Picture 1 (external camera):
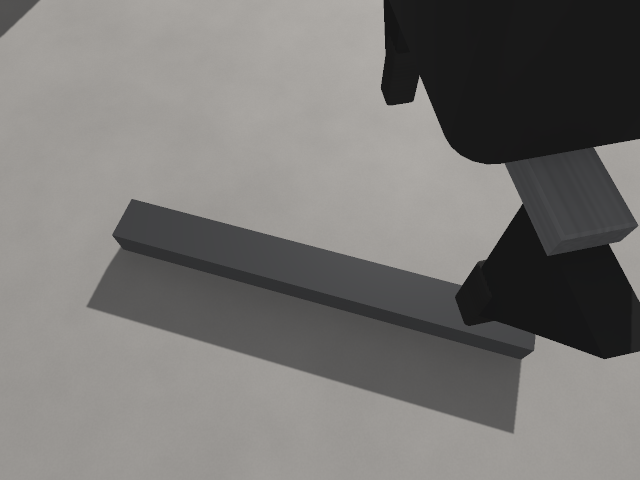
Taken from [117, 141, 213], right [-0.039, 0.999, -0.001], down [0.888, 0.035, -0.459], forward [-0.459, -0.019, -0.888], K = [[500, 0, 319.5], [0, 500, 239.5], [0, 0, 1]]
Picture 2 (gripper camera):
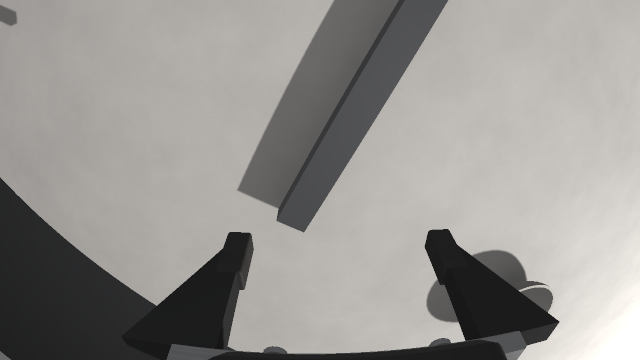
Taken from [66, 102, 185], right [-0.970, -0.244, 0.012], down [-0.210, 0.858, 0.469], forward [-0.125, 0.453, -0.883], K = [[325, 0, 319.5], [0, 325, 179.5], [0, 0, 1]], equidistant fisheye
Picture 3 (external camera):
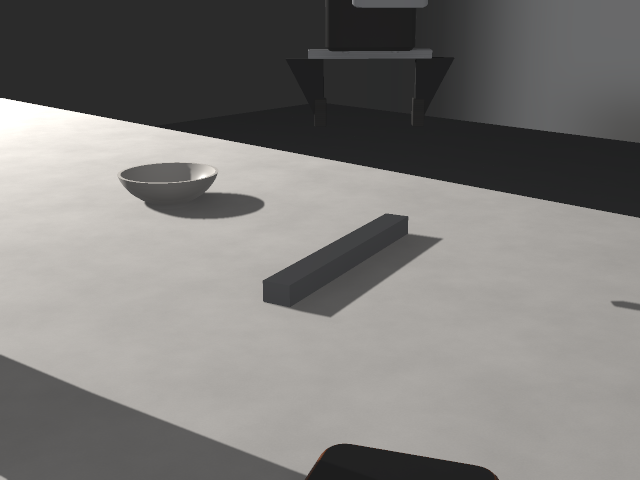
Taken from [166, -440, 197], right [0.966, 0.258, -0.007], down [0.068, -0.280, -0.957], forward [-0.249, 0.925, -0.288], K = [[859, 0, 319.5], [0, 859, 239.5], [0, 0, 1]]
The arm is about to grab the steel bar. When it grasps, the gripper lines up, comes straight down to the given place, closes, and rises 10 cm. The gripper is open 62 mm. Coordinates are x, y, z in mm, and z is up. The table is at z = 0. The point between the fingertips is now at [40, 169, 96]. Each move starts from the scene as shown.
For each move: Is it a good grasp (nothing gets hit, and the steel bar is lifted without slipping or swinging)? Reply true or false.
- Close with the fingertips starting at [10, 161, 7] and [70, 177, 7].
false
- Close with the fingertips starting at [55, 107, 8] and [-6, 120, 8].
true
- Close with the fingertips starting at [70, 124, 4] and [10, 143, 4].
true
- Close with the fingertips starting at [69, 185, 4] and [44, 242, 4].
false
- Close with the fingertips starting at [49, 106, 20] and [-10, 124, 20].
false
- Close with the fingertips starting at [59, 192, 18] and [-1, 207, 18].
false
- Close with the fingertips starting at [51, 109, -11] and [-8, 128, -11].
false
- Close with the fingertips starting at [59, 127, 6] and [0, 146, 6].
true
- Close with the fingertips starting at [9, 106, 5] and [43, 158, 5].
false
